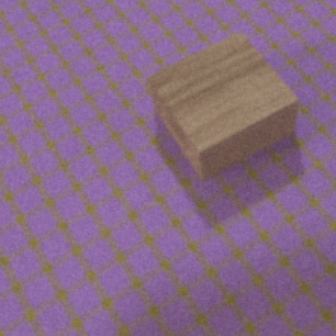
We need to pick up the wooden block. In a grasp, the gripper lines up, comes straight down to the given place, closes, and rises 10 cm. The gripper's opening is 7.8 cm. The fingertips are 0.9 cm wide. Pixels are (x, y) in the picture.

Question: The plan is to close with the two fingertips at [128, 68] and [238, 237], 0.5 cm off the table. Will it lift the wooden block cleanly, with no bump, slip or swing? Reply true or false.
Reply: true
